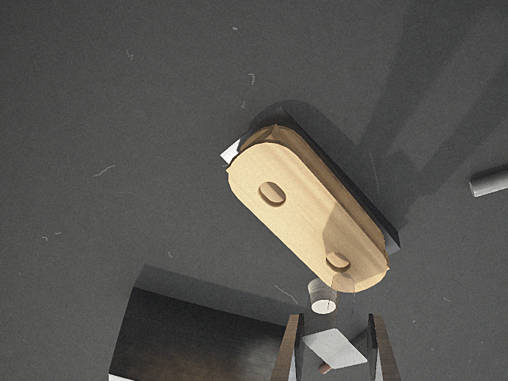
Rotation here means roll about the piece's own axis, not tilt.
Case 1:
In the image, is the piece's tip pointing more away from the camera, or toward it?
Away
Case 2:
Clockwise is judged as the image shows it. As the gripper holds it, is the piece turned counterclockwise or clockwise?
Counterclockwise
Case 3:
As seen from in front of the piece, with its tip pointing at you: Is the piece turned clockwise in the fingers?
Yes
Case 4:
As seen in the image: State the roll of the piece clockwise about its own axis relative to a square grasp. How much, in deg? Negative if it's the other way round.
-32
